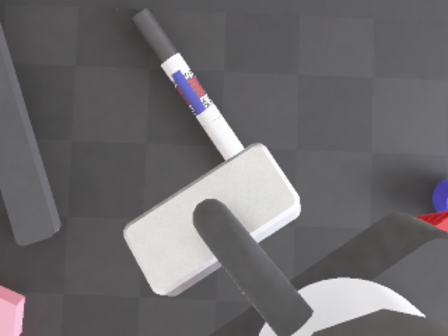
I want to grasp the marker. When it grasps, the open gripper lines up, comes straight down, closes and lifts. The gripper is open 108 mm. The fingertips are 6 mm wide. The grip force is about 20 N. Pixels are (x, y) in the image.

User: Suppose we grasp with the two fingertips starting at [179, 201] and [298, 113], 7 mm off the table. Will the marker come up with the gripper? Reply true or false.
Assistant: true
